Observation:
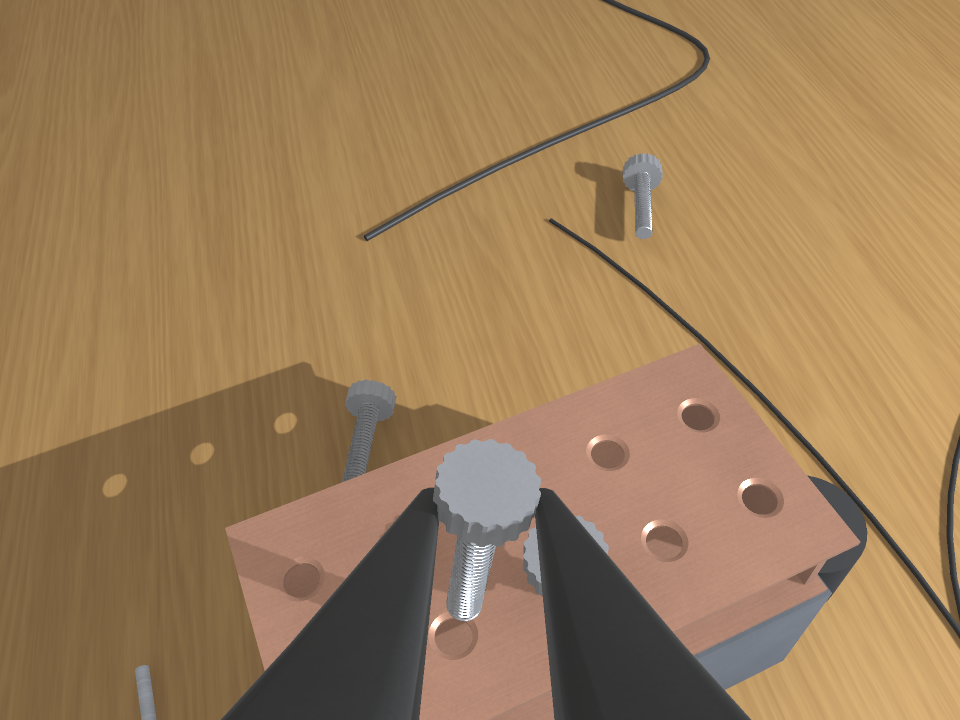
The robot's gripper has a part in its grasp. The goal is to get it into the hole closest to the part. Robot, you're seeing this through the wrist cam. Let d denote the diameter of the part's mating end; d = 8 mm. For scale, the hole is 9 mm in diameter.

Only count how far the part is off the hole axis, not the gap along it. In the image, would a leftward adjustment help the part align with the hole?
Yes
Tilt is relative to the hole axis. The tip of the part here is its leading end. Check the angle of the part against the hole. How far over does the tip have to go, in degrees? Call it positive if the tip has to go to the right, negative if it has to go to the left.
+9°
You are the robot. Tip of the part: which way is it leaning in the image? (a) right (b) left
b
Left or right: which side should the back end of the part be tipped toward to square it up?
Left
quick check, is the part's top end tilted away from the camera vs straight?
yes
